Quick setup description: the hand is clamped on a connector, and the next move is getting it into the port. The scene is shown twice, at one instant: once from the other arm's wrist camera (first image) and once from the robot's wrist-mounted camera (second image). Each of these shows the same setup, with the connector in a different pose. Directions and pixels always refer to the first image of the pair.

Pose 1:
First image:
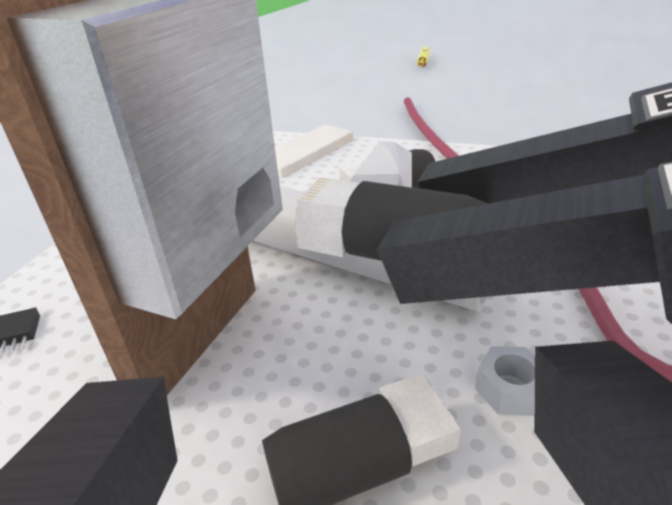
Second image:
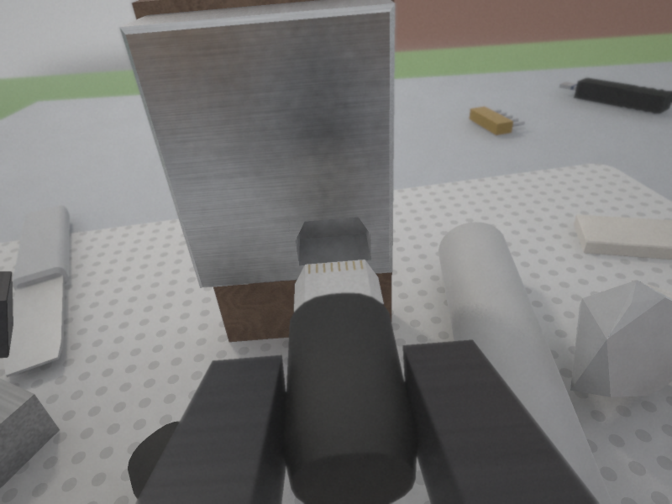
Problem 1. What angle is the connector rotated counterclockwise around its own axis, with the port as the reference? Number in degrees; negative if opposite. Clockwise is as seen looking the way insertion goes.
0
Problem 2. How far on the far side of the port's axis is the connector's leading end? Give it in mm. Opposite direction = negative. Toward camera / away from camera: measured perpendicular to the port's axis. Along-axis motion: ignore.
0.0
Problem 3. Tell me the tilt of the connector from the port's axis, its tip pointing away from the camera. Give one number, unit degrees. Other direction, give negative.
0
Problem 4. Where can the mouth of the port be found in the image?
(254, 199)
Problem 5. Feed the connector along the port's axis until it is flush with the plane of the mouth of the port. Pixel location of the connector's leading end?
(254, 199)

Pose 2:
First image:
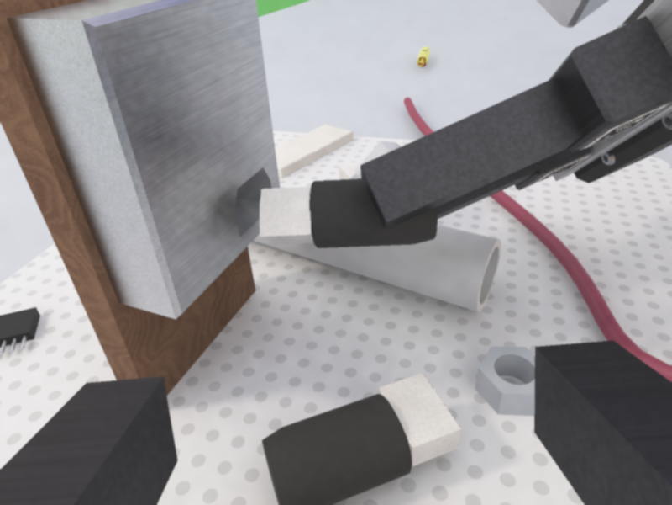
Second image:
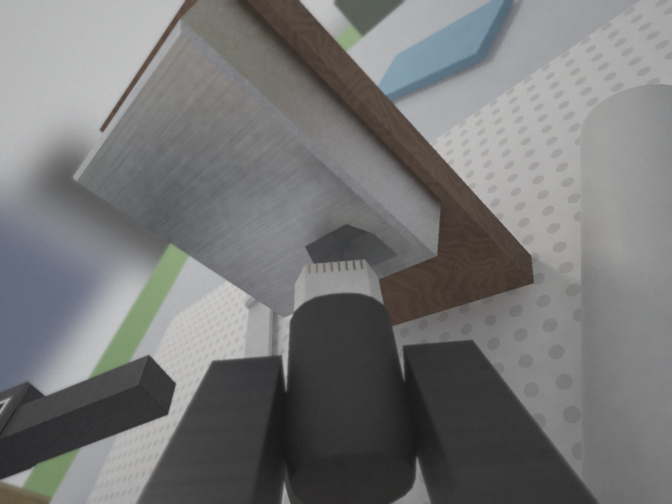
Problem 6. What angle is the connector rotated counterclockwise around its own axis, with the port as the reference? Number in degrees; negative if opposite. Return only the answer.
-40
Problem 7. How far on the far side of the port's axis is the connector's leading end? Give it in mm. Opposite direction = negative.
-1.9
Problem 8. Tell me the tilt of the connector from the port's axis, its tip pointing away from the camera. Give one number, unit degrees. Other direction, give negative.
-17
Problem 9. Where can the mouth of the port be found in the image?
(254, 199)
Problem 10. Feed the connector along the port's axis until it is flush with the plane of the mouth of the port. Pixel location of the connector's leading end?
(248, 214)
